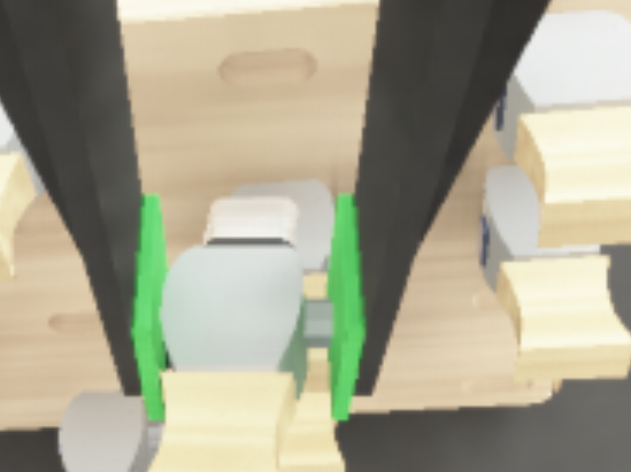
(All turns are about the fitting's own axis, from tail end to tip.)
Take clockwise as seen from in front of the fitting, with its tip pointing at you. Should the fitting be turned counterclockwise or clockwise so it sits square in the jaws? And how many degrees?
5.2° counterclockwise
